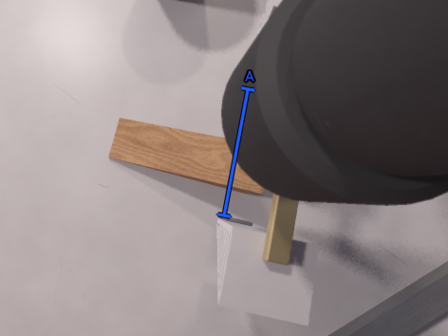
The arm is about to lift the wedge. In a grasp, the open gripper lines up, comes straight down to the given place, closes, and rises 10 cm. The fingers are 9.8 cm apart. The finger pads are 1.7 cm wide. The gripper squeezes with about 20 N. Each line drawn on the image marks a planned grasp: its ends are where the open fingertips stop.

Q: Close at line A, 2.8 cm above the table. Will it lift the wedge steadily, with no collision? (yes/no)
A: yes
